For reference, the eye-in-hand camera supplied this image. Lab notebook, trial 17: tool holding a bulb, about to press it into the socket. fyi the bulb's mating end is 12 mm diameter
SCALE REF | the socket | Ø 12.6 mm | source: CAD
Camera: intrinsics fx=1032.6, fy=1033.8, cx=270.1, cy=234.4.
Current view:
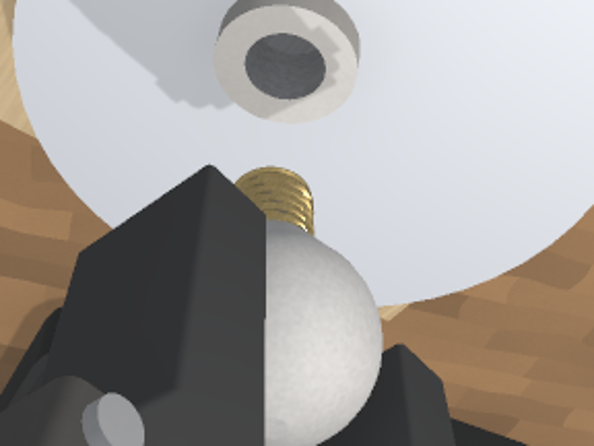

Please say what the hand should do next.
Swing the bulb's rear end 6° left and 7° farther from the camera, pivoting on its leading end. Shift the bulb 0.14 cm left and 0.33 cm closer to the camera. Then guide it straight in.
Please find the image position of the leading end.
[270, 198]
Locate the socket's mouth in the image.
[285, 67]
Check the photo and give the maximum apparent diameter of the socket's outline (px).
81 px
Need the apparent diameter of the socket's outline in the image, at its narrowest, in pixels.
65 px
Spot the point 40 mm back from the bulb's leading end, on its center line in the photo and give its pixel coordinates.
[270, 423]
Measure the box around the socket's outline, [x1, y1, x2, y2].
[245, 33, 325, 99]
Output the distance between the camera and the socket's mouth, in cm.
16.2 cm
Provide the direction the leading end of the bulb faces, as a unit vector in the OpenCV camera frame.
[0.00, -0.65, 0.76]
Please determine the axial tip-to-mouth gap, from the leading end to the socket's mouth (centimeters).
2.55 cm
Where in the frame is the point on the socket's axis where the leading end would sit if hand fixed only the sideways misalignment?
[263, 179]
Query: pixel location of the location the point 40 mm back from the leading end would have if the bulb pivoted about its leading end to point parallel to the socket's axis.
[226, 443]
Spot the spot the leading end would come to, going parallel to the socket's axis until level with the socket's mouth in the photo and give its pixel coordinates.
[291, 85]
